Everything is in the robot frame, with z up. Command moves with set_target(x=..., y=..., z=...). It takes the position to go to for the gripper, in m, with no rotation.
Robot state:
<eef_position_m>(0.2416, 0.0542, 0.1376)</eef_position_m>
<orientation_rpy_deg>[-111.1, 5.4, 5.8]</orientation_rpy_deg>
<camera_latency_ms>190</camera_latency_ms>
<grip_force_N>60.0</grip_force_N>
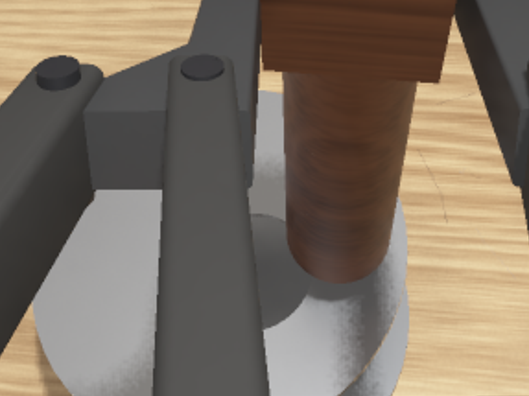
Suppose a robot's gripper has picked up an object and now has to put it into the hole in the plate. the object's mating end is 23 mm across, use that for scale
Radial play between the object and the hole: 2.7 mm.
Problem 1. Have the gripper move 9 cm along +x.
set_target(x=0.3316, y=0.0542, z=0.1376)
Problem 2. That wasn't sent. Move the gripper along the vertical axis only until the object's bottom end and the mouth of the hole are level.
set_target(x=0.2416, y=0.0542, z=0.1276)
